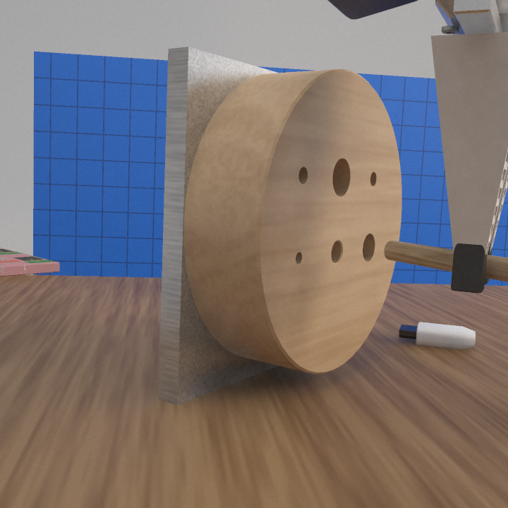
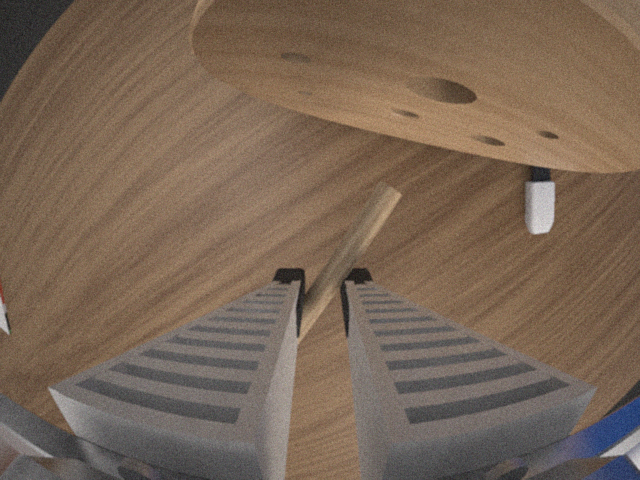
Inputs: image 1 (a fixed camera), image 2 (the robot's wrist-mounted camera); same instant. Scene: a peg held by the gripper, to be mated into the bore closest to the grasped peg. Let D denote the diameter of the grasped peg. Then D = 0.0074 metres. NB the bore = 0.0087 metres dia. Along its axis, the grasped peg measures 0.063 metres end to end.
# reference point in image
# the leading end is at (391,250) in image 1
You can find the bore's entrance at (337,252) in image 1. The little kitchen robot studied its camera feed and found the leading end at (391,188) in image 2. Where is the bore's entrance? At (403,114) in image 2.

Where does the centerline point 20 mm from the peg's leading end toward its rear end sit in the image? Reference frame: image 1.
(433,257)
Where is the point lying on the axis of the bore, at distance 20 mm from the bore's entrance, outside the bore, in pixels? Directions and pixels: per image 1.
(384,257)
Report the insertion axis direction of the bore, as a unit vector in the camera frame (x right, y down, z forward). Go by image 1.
[-0.82, -0.10, 0.56]
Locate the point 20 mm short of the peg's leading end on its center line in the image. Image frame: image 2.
(352,245)
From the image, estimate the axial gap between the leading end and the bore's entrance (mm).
22
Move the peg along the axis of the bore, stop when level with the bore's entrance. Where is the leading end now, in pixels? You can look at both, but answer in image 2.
(406,112)
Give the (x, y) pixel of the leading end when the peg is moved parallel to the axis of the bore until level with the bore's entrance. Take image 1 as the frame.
(337,244)
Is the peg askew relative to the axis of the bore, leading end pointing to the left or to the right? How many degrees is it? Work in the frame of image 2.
21 degrees right
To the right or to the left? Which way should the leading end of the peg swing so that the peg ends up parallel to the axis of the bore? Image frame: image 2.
left
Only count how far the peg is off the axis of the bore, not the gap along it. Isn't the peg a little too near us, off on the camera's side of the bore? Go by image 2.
Yes
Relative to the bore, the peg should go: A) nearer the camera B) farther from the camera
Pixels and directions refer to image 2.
B
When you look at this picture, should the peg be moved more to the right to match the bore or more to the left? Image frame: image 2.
left
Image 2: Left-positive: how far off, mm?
-1 mm
